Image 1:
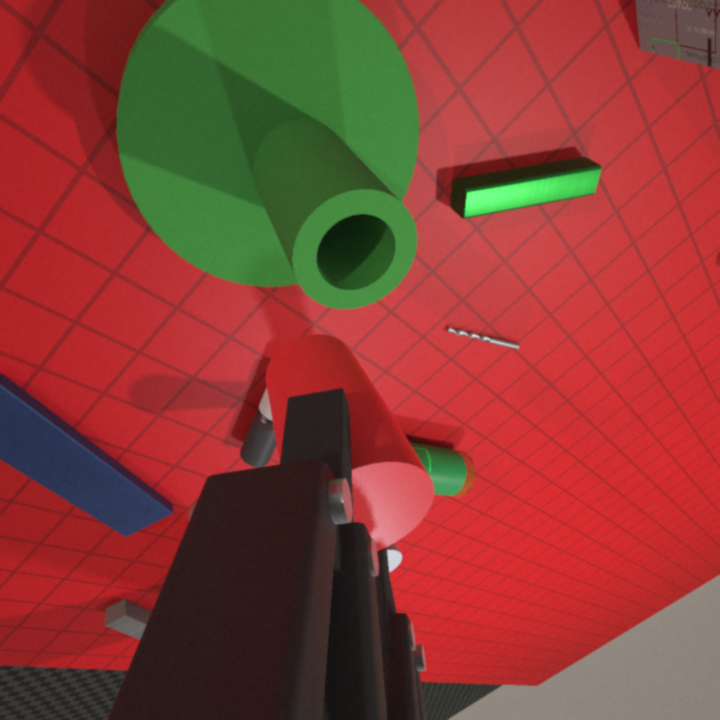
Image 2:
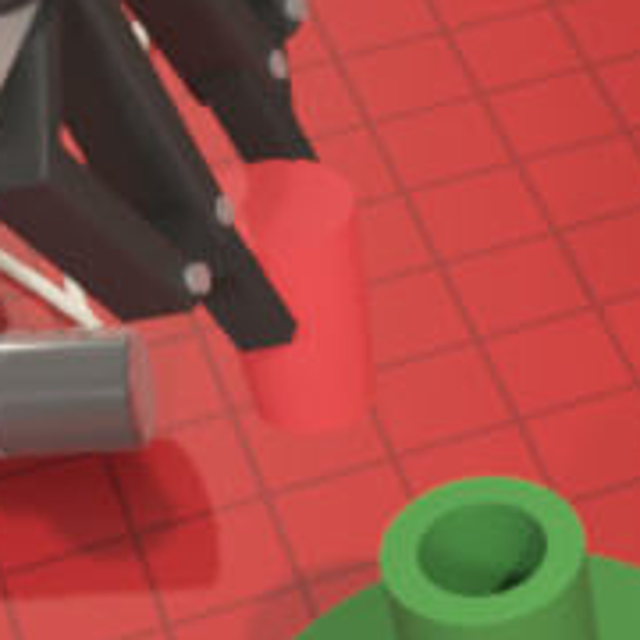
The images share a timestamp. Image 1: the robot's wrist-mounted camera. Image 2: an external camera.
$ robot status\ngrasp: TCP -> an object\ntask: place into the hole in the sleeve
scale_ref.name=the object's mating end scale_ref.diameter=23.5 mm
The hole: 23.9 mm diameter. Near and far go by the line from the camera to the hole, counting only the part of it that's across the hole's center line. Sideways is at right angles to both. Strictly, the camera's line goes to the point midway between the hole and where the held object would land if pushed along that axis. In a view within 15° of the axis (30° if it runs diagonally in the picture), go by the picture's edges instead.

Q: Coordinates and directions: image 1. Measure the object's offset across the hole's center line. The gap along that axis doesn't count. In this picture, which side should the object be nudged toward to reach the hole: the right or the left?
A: It should be nudged toward the right.

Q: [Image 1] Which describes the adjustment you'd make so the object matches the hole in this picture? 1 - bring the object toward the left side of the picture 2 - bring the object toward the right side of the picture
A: 2

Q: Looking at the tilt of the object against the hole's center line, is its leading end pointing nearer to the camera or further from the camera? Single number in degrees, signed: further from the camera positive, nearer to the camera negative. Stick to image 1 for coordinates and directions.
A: 3
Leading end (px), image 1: [311, 372]
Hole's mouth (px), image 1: [356, 253]
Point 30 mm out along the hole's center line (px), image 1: [394, 311]
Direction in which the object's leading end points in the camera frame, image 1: [-0.30, -0.58, 0.76]
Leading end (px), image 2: [314, 393]
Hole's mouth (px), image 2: [482, 548]
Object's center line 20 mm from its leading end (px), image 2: [296, 302]
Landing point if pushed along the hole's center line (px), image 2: [350, 544]
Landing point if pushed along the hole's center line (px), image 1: [278, 287]
